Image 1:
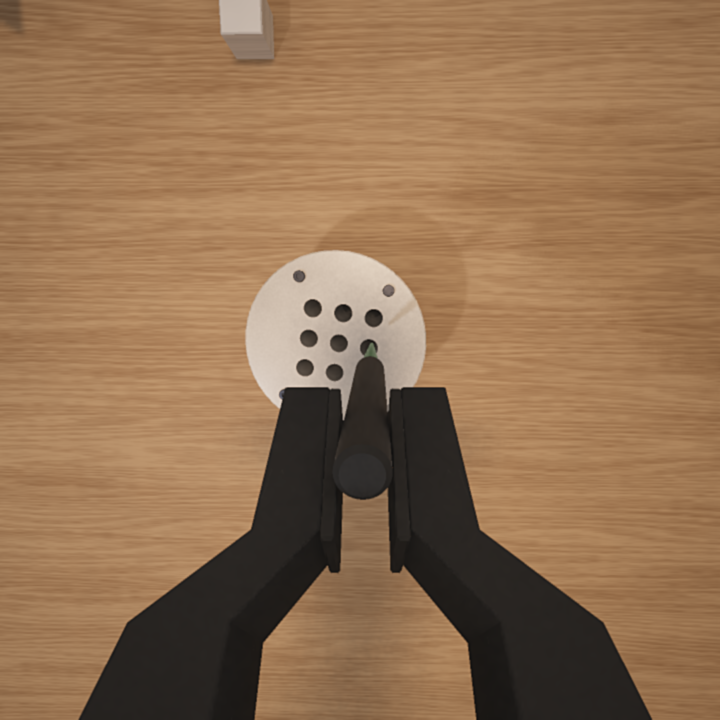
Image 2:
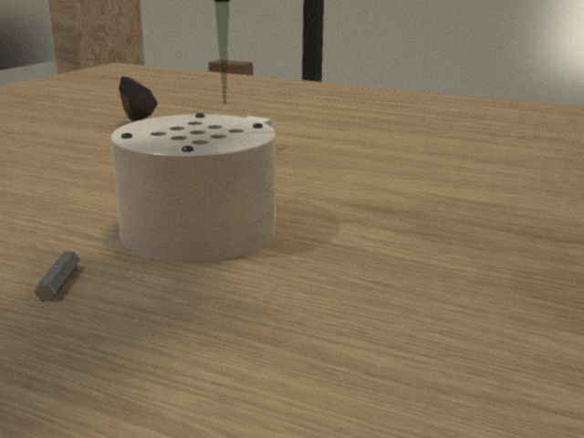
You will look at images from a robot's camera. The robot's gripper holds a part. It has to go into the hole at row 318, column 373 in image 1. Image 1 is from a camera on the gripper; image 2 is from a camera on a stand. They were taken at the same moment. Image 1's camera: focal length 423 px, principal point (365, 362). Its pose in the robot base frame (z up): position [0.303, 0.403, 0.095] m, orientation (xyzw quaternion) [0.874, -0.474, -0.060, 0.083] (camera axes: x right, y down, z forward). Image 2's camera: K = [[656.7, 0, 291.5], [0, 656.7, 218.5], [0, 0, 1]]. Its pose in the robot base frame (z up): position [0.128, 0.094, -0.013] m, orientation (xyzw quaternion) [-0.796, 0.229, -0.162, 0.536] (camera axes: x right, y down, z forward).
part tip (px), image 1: (371, 344)
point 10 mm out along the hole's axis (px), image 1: (373, 320)
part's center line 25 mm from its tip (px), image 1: (370, 355)
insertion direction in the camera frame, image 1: [0.03, -0.20, 0.98]
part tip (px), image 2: (224, 103)
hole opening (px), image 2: (235, 130)
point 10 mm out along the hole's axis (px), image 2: (235, 112)
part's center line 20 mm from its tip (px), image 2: (223, 63)
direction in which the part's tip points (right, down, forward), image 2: [-0.01, 0.93, 0.37]
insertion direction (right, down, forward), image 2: [-0.01, 0.93, 0.37]
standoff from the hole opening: 16.2 mm
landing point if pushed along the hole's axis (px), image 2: (225, 134)
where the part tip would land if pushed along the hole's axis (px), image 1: (372, 338)
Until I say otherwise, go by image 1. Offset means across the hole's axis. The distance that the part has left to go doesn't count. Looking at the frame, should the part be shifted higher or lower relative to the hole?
Higher
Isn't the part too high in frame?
No
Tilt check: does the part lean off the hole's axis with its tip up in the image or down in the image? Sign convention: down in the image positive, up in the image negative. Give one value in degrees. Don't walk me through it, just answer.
0
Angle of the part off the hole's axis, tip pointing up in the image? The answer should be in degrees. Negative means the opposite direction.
0
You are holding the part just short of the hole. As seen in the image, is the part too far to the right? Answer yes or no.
No
